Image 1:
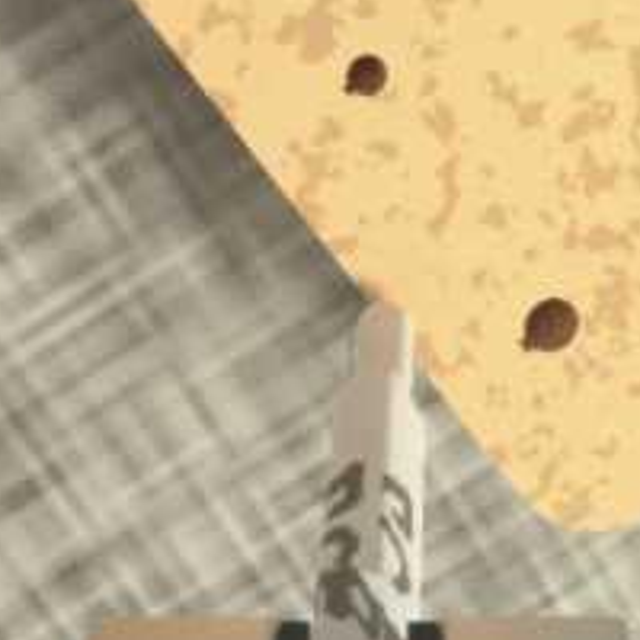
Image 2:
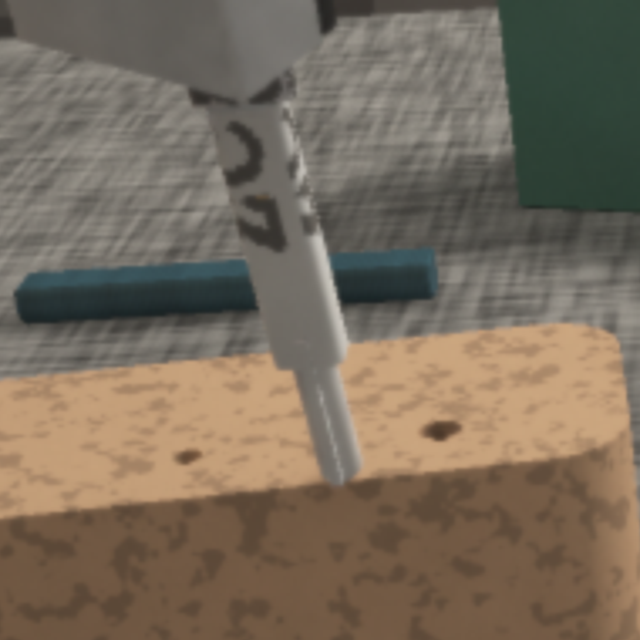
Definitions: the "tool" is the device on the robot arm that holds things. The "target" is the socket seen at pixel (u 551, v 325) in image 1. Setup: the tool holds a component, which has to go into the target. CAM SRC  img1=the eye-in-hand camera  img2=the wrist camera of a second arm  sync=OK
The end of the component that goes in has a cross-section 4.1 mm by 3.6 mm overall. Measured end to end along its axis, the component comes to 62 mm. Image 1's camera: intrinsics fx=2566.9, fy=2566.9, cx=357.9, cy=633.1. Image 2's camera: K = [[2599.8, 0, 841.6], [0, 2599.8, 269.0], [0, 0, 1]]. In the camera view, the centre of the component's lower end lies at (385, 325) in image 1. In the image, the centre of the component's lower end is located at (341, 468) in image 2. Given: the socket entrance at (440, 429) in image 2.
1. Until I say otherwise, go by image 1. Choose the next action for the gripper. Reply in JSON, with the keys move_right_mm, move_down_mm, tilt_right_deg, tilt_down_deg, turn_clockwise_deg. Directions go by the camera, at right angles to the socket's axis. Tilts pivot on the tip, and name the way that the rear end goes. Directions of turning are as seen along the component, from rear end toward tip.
{"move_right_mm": 11.6, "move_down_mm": 1.3, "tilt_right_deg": 14, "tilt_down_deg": -6, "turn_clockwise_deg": -7}
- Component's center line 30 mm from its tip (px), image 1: (371, 561)
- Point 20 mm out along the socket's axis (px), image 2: (413, 209)
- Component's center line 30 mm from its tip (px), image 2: (263, 166)
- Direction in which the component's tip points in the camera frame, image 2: [0.08, 0.80, 0.59]
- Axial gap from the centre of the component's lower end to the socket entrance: 1 mm
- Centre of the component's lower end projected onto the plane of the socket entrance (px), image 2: (343, 481)
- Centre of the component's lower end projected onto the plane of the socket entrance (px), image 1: (380, 319)
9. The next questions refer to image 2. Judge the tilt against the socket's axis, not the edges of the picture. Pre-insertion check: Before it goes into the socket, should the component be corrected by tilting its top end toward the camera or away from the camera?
Its top end should be tilted 15° away from the camera.
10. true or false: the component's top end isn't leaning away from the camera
true
